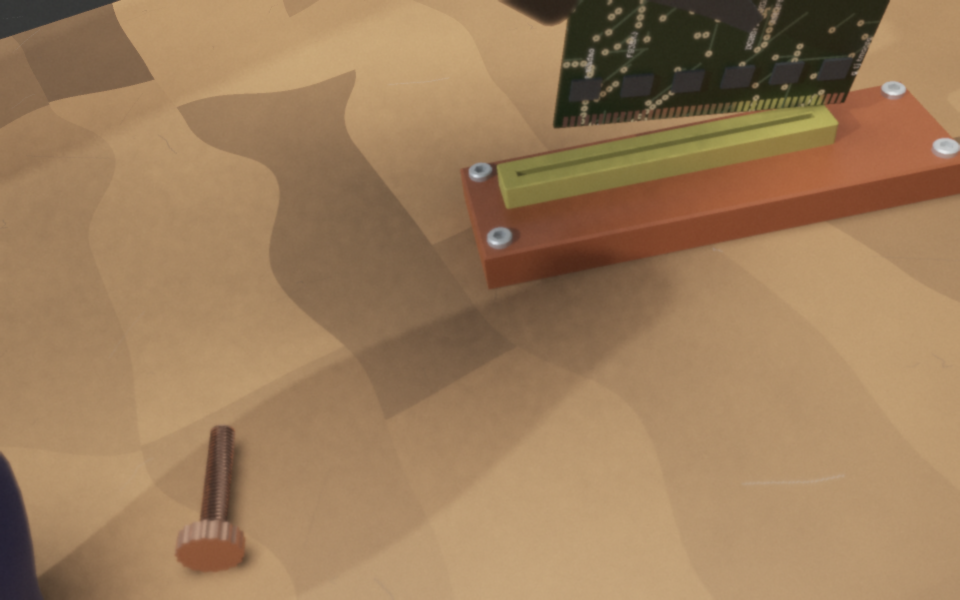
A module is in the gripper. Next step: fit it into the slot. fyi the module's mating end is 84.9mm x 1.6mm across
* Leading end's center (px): [701, 114]
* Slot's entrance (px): [666, 143]
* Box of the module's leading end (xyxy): [559, 100, 837, 128]
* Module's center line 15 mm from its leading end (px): [714, 70]
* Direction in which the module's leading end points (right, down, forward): [-0.04, 0.62, 0.79]
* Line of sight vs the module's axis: 52°
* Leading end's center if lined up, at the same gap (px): [667, 126]
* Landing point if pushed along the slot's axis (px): [700, 131]
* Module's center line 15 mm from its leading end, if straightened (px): [704, 67]

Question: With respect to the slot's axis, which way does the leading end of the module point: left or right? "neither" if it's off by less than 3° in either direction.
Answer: Left

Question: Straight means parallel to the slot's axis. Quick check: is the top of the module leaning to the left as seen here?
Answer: No.

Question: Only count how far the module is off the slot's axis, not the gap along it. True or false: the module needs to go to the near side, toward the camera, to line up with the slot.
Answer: True

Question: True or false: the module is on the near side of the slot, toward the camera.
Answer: False

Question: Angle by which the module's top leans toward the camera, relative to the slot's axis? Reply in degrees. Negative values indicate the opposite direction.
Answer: 4

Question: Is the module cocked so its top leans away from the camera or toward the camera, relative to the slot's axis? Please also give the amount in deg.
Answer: Toward, 4°

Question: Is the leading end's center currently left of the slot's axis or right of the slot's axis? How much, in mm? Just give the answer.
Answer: Right, 9.1 mm
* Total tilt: 11°
